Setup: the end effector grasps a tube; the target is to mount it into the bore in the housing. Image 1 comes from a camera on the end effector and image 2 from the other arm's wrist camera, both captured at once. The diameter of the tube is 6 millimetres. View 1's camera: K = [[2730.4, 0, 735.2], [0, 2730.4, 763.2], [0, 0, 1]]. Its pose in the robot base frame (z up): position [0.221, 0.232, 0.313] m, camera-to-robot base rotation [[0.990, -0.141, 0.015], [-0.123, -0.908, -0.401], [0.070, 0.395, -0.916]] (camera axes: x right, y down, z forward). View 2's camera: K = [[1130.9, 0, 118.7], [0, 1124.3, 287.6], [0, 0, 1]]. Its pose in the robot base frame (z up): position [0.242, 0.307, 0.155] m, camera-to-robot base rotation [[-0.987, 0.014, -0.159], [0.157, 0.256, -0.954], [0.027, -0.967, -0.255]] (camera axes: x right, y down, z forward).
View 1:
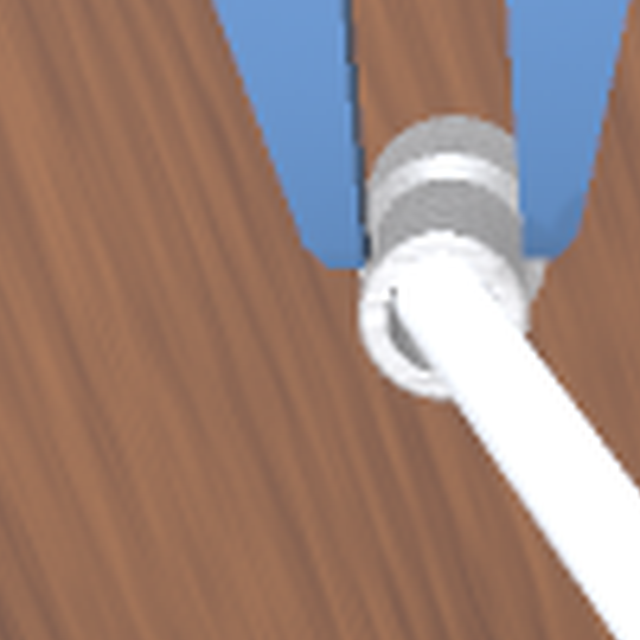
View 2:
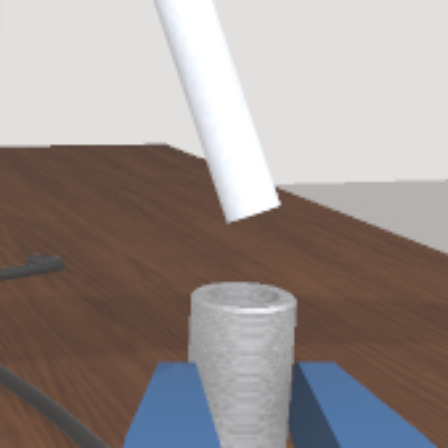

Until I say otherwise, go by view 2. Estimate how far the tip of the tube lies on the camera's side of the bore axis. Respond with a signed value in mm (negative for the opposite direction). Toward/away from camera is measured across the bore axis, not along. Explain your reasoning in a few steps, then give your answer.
View 2: tip at (253, 214), bore at (243, 294)
View 1: tip at (437, 295), bore at (443, 319)
Let g be the gap along the axis, d the offset away from view 2's camera, and s the offset to the right in view 2
s ≈ 0.6 mm
In view 2 it looks 8.8 mm out along the axis: 0.96 g + 0.26 d = 8.8
In view 1 it looks -1.5 mm out along the axis: 0.24 g + 0.97 d - 0.01 s = -1.5
Solving: g = 10.3 mm, d = -4.1 mm
=> 4.1
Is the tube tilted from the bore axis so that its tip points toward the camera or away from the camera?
toward
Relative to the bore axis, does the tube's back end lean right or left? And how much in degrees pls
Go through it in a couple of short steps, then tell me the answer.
Tip at (253, 214)
20 mm back along its center line: (195, 39)
If it were straight, that would be at (265, 26)
The difference has a component of 69.4 px left
At about 9.47 px/mm, that's 69.4 / 9.47 = 7.3 mm
Its back end leans asin(7.3 / 20) = 21° that way, so its tip points right
=> 21° left
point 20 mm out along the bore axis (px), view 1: (434, 393)
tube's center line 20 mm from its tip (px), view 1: (540, 440)
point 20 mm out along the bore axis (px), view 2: (254, 120)
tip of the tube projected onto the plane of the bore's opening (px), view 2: (248, 304)
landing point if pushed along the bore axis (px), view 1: (441, 261)
